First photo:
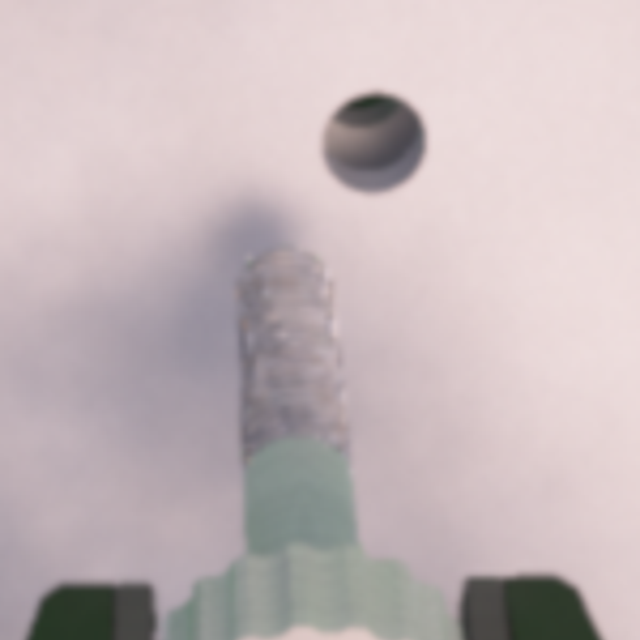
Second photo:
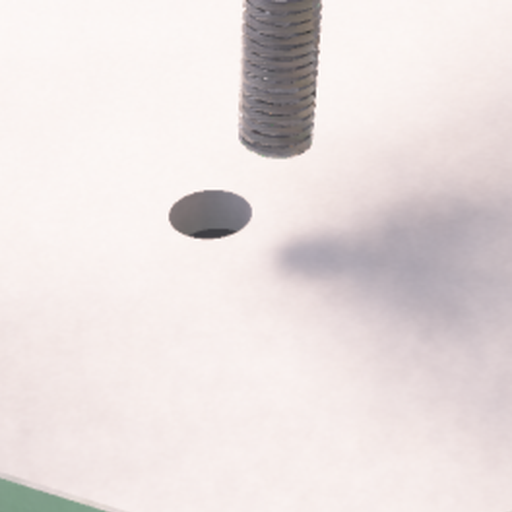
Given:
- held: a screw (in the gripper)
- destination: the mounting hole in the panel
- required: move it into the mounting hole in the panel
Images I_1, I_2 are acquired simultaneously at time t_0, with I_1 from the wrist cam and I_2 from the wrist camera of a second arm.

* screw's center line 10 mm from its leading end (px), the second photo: (279, 55)
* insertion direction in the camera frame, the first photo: [-0.01, -0.56, 0.83]

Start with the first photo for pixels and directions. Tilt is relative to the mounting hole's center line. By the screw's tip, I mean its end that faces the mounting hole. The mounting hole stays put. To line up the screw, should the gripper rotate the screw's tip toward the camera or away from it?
Rotate the tip 7° away from the camera.

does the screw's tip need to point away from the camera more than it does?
yes
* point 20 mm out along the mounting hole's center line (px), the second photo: (192, 57)
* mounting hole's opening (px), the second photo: (210, 214)
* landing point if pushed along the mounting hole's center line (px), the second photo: (285, 248)
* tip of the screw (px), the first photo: (284, 284)
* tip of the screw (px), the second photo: (275, 139)
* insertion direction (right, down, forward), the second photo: [-0.03, 0.71, 0.71]
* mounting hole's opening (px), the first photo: (374, 143)
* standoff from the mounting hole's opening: 14.1 mm
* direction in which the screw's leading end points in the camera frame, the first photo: [-0.02, -0.66, 0.75]
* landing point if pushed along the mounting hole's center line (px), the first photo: (279, 217)

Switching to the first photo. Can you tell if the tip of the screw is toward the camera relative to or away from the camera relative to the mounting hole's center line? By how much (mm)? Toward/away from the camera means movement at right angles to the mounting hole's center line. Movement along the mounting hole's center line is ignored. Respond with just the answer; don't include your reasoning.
away, 5.4 mm

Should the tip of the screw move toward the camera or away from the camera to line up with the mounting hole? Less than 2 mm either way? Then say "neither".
toward
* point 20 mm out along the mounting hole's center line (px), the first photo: (394, 237)
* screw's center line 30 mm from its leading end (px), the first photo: (300, 521)

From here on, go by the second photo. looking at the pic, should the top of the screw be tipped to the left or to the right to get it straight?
left

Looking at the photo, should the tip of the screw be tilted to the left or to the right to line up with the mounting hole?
To the right.
